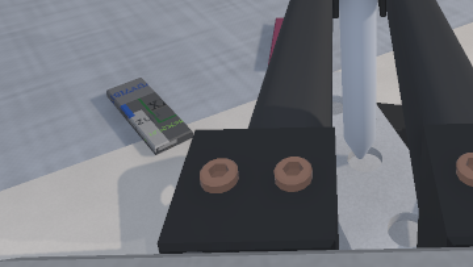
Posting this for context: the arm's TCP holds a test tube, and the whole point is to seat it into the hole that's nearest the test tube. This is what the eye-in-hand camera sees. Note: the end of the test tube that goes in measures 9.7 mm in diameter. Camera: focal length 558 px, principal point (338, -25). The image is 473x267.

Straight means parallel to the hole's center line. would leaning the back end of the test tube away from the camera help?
yes
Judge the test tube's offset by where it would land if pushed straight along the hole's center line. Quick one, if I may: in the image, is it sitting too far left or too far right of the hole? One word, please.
left
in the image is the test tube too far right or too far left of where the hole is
too far left
